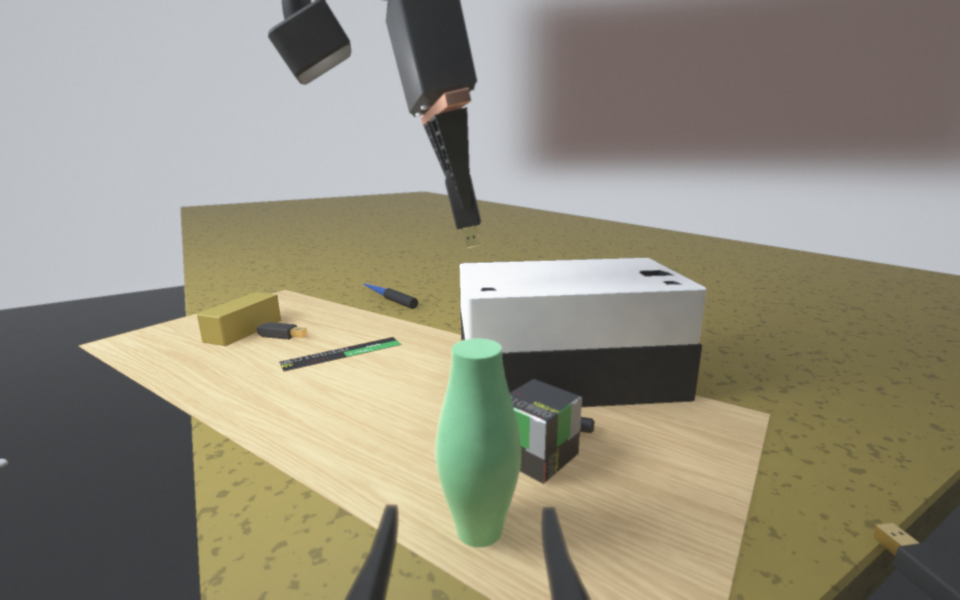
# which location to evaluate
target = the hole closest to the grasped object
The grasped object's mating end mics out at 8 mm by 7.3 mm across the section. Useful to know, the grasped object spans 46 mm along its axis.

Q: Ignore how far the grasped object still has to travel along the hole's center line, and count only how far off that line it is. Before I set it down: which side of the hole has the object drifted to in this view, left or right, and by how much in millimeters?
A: Left, 9 millimeters

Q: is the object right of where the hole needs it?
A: no

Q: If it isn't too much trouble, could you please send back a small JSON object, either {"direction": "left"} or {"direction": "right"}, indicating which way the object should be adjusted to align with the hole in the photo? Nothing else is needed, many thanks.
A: {"direction": "right"}

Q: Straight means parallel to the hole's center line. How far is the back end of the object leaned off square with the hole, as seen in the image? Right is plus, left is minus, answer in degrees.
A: -12°
